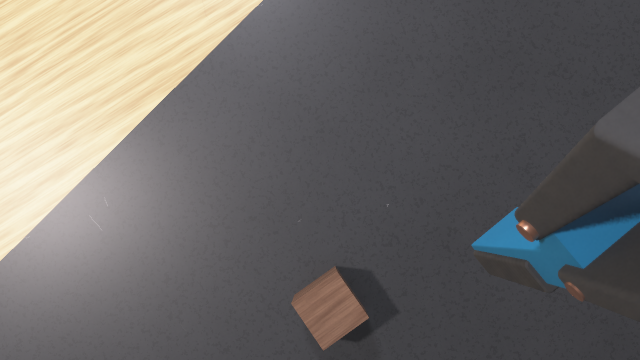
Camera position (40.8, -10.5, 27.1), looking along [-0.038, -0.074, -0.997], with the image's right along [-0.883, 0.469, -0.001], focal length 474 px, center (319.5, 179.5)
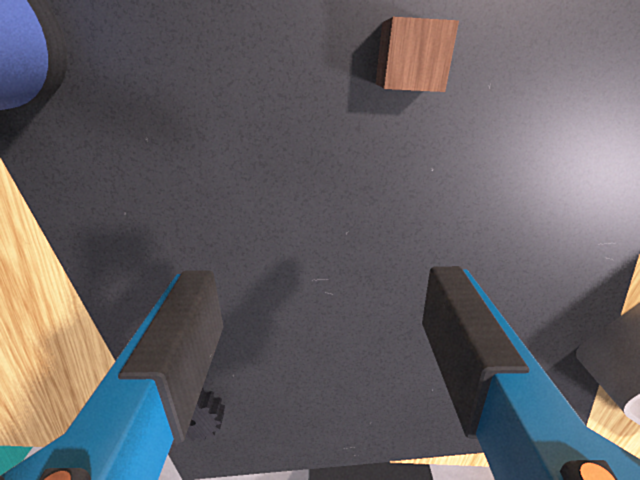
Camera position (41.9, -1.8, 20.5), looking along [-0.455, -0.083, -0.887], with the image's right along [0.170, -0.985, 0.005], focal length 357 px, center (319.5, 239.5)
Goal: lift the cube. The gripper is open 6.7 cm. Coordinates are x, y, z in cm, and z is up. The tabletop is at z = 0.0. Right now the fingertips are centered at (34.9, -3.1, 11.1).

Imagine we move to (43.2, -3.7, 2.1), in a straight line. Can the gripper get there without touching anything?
No

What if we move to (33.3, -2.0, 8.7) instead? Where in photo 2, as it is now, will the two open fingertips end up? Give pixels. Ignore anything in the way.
(204, 293) and (370, 290)

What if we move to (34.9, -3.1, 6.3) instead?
(245, 234) and (396, 231)
